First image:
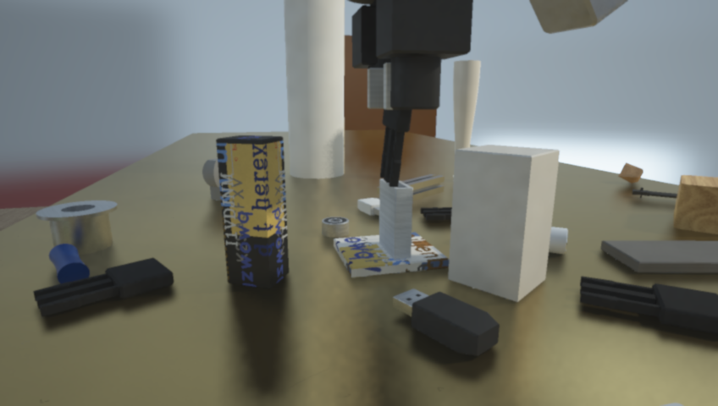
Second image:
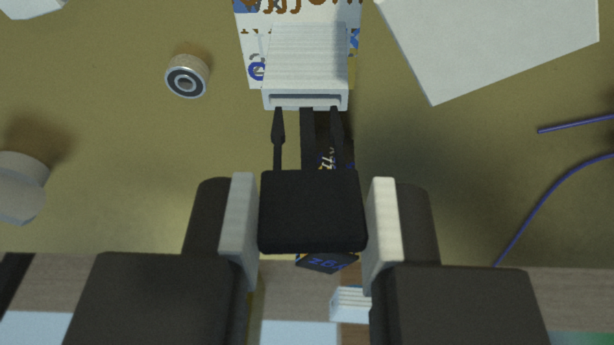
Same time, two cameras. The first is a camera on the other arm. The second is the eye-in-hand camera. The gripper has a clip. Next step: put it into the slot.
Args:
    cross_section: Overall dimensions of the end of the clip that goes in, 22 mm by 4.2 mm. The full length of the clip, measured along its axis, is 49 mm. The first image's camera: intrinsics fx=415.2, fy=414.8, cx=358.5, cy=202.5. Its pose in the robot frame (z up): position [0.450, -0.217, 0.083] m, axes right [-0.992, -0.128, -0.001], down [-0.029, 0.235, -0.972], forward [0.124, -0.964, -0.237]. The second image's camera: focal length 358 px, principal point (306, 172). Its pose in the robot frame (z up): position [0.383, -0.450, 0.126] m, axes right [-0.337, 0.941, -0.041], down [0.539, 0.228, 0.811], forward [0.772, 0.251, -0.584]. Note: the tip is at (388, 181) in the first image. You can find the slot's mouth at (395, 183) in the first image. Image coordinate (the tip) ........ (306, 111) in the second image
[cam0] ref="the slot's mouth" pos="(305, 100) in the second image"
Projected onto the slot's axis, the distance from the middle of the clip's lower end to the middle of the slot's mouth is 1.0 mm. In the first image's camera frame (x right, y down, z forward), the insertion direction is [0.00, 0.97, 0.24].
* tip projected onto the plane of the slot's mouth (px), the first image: (388, 183)

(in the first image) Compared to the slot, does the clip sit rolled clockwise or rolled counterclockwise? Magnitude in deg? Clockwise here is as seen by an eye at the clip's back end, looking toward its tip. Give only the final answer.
clockwise, 2.1 degrees

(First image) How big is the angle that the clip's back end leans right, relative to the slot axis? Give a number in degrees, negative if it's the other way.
5.7

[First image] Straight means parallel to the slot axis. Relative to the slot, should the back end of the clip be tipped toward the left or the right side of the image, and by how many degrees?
Toward the left side, 5.7 degrees
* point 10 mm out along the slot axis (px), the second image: (303, 123)

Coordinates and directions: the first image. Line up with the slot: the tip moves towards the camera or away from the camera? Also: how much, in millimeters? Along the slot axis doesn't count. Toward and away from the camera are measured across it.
away, 1 mm

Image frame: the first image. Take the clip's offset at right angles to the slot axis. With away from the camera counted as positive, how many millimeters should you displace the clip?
1 mm
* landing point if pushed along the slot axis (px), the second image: (306, 108)

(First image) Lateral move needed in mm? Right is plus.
4 mm

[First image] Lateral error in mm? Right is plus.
-4 mm
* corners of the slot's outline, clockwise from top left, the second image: (267, 93), (341, 94), (341, 106), (269, 105)
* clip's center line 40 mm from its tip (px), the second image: (311, 215)
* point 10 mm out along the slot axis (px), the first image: (395, 164)
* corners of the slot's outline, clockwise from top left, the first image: (384, 179), (393, 179), (408, 187), (398, 187)

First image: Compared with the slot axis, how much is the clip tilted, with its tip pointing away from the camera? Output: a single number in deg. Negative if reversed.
2.8

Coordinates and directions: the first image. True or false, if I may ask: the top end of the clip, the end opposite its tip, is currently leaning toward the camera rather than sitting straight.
True
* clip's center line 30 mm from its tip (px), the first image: (395, 122)

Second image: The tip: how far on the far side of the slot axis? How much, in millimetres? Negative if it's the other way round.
4

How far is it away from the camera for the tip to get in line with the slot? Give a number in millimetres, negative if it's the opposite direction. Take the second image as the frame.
-4

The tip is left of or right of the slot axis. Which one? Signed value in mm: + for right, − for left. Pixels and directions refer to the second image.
1
